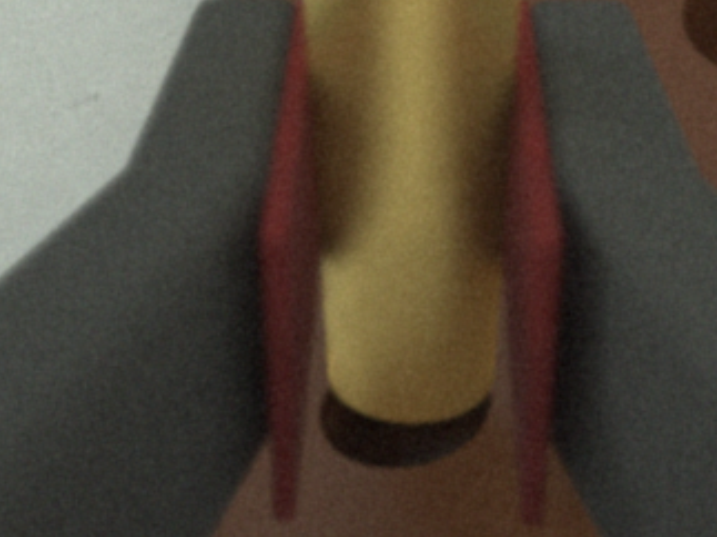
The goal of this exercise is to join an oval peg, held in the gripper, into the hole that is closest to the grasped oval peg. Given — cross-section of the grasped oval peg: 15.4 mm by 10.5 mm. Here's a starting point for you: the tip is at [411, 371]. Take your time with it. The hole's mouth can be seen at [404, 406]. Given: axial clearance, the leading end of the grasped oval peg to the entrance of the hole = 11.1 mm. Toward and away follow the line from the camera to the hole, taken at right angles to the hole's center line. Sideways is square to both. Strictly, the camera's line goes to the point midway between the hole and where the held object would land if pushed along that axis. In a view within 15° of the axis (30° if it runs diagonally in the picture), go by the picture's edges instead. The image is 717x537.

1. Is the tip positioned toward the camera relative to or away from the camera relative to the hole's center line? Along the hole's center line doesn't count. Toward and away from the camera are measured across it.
Toward
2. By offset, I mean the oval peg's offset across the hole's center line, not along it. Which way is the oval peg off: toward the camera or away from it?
Toward the camera, 2.7 mm.
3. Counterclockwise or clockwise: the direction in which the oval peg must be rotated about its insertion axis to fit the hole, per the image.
counterclockwise
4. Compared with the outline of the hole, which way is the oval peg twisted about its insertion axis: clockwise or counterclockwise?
It's twisted clockwise.
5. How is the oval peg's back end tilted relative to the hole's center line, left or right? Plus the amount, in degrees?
Right, 14 degrees
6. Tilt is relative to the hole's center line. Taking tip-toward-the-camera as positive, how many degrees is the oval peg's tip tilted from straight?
2 degrees
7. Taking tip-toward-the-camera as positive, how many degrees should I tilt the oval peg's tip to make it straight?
-2 degrees
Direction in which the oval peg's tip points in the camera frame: [0.02, 0.71, 0.70]
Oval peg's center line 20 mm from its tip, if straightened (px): [362, 271]
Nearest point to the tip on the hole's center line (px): [380, 358]
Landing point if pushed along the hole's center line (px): [434, 419]
